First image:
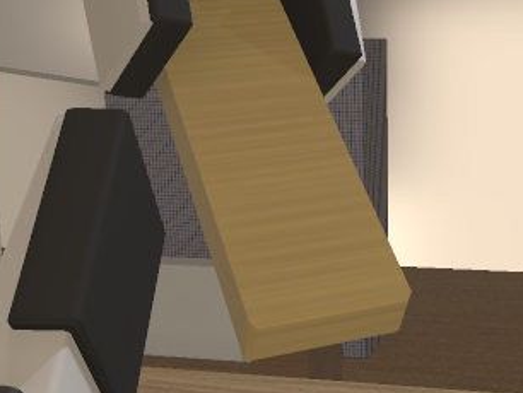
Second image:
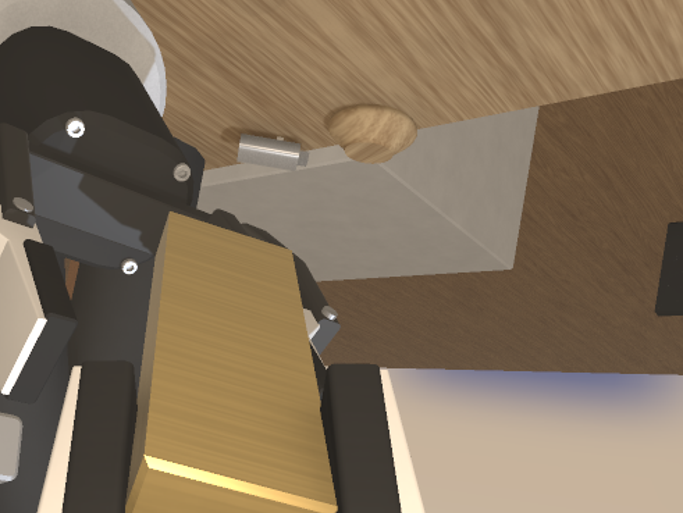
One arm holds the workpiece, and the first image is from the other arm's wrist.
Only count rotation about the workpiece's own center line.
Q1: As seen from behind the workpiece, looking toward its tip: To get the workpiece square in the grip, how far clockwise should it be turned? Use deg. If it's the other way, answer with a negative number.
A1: -18

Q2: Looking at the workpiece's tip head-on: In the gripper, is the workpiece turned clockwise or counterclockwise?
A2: Counterclockwise

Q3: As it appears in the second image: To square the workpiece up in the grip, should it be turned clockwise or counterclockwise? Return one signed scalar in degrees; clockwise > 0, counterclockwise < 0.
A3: -18

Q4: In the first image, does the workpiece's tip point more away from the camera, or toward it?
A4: Toward
